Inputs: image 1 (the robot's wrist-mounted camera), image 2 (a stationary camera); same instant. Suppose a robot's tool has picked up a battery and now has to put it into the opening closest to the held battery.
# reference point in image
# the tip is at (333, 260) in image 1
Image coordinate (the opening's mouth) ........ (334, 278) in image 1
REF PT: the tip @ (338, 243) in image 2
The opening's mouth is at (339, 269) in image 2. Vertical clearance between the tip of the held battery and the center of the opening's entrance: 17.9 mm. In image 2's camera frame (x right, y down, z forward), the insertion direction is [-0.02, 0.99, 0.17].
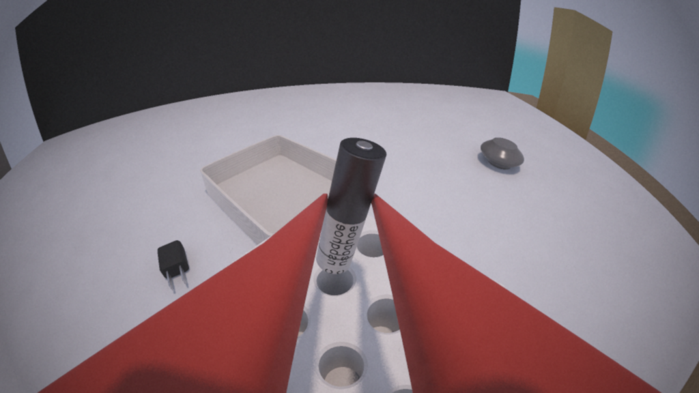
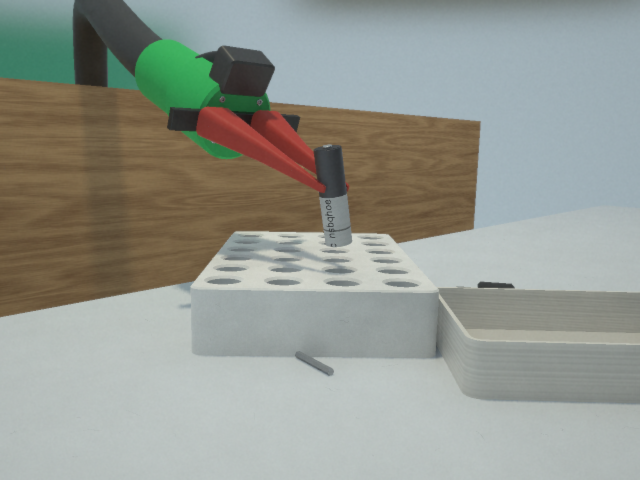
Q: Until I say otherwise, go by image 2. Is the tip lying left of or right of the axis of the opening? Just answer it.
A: Left
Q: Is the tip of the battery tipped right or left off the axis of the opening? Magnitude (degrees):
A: Right, 8°
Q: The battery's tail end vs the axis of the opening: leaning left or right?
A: Left
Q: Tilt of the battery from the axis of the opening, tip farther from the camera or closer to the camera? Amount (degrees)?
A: Farther, 9°
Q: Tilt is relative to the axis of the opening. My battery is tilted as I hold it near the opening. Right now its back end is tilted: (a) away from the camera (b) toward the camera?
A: b
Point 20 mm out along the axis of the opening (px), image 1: (333, 255)
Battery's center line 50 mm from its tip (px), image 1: (355, 180)
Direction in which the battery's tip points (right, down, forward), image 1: [-0.21, 0.80, 0.57]
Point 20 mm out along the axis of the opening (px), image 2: (340, 240)
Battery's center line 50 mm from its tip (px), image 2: (330, 170)
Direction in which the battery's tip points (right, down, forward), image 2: [0.12, 0.94, 0.32]
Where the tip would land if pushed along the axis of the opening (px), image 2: (338, 269)
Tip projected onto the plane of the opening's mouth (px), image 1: (334, 280)
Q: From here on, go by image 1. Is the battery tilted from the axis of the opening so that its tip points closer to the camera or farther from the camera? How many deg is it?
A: 0°
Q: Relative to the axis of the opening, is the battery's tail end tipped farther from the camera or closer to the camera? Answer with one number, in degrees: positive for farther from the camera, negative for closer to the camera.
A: 0
